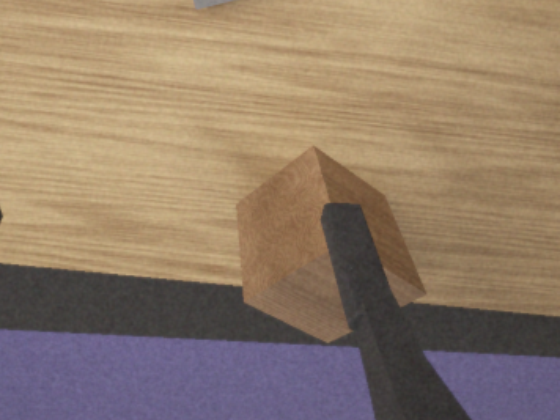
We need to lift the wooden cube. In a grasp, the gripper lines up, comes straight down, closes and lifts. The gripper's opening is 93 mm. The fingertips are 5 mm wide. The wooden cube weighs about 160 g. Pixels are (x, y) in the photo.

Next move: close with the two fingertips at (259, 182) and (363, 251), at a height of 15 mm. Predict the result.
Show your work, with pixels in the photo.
Way in: clear.
The fingers overlap it by 50 mm from their tips.
Width at the pads: 64 mm
Once gripped, the pads press on it head-on.
Weight: about 160 g
Center of mass: (320, 244), 1 mm horizontally from the middle of where it's gripped
The pads can hold that.
Answer: It's held firmly, and lifts cleanly.
